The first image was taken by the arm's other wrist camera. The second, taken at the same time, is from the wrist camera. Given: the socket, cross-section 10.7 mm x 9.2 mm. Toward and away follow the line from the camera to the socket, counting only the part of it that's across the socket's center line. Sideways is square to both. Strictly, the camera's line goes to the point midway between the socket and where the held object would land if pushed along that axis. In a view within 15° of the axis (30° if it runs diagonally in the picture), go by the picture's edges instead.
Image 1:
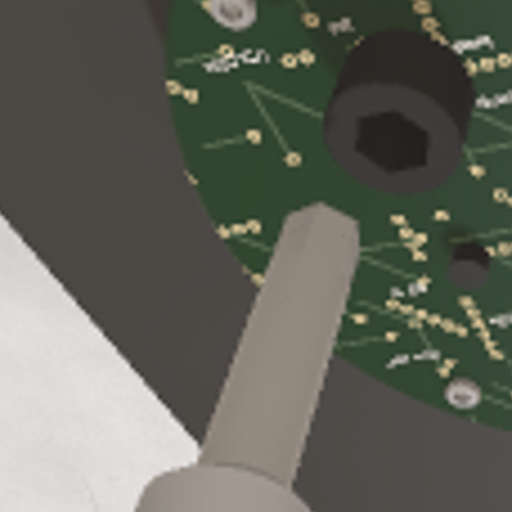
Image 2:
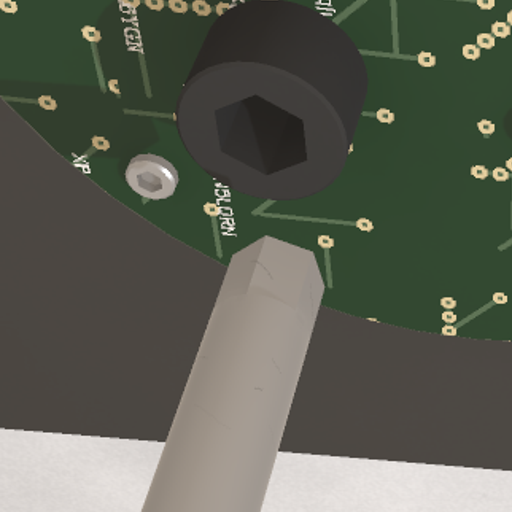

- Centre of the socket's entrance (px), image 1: (392, 142)
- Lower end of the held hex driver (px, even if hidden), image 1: (325, 229)
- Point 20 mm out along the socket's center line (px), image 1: (362, 239)
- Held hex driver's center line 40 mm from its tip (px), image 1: (246, 469)
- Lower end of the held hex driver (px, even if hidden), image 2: (280, 267)
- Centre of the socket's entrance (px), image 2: (261, 135)
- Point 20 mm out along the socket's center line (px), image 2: (216, 253)
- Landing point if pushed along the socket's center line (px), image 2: (302, 202)
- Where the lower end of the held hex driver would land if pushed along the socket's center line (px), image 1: (344, 175)

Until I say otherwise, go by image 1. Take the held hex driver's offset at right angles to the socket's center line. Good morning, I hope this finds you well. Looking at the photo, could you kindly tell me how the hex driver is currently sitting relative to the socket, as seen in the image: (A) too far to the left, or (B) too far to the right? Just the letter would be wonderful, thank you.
A

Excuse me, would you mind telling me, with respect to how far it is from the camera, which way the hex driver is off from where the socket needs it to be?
Too far from the camera

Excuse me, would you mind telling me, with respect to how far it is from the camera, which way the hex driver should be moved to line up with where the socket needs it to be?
Nearer the camera

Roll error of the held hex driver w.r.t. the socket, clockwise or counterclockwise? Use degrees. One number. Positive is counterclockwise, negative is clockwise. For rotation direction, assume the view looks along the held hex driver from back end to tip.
+10
